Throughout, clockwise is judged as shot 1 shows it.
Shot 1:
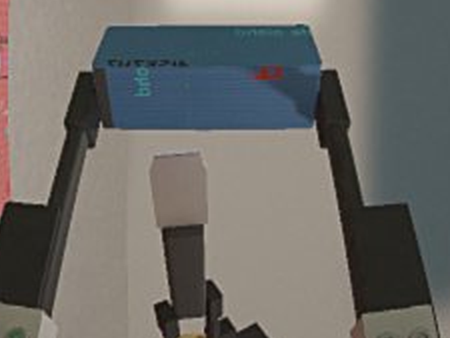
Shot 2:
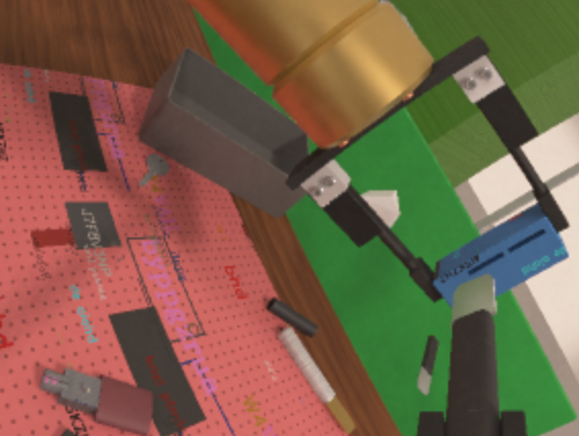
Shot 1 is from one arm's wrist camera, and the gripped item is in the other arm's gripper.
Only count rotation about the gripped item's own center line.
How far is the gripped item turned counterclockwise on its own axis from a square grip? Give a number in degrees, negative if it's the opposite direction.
-23
